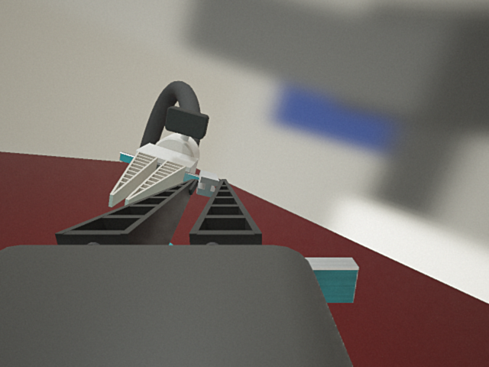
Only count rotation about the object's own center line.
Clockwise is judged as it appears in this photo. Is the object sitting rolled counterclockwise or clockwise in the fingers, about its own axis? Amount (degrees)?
16° clockwise
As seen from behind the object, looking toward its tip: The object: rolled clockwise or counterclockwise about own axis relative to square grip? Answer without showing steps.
clockwise
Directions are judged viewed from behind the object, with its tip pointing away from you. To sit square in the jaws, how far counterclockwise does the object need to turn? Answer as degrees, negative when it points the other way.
16
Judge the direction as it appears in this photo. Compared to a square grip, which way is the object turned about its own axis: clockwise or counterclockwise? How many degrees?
16° clockwise
